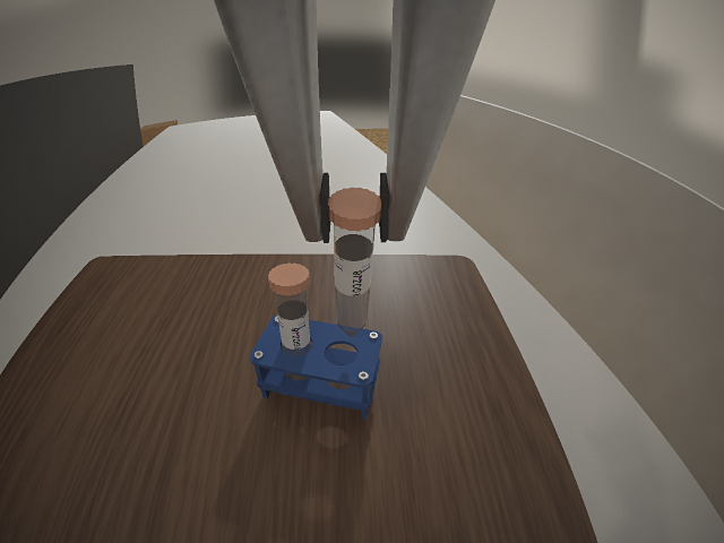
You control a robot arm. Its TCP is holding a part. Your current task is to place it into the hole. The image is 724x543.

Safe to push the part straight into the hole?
Not yet. Swing the part's rear end 13.1° away from the camera, pivoting on its lower end. Move the part 5.6 mm left and 4.9 mm towards the camera. Then guide it straight in.
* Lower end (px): (351, 334)
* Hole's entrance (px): (341, 352)
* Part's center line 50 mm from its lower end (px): (352, 273)
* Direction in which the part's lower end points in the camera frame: [-0.04, 0.68, 0.73]
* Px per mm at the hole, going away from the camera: 1.3

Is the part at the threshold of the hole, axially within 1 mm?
No
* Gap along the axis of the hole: 10.4 mm
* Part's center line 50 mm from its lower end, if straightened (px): (352, 258)
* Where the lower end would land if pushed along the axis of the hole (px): (350, 346)
